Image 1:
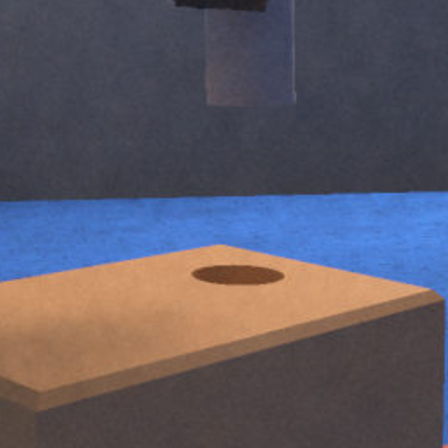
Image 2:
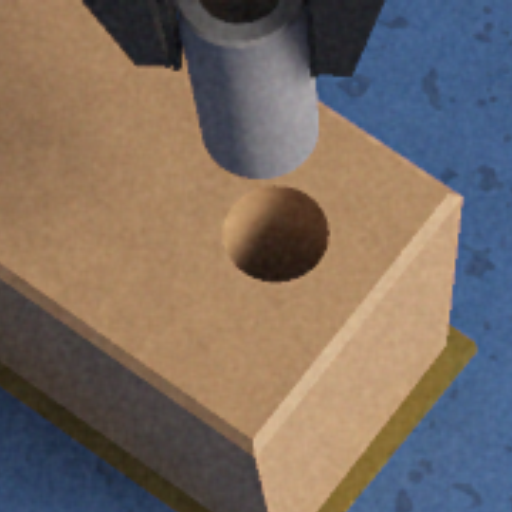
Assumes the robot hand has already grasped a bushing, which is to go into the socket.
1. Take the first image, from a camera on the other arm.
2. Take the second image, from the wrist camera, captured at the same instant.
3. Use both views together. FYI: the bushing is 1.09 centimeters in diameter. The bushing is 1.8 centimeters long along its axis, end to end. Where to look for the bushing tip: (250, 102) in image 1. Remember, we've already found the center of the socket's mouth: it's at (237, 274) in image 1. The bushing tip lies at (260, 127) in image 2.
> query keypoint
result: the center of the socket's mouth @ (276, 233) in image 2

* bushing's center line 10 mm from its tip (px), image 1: (249, 21)
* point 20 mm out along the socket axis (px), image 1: (241, 110)
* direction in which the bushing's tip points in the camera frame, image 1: [0.02, 1.00, -0.03]
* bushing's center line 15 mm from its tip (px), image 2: (243, 13)
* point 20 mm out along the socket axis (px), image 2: (261, 123)
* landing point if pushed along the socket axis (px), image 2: (276, 243)
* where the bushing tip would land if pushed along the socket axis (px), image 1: (246, 275)
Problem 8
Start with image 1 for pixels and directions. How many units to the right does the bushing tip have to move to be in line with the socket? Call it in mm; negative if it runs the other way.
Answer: -1.1
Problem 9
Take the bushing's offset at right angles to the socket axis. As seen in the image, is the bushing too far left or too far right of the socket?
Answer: Too far right
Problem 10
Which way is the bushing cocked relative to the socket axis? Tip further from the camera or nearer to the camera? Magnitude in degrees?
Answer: 0°
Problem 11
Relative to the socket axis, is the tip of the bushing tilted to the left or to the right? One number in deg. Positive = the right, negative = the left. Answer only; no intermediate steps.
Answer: 2
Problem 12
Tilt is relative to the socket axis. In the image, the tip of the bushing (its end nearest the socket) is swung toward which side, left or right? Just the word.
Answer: right
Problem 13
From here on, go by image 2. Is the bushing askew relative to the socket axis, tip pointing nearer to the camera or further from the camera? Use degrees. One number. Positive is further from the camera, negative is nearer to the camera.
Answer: -2
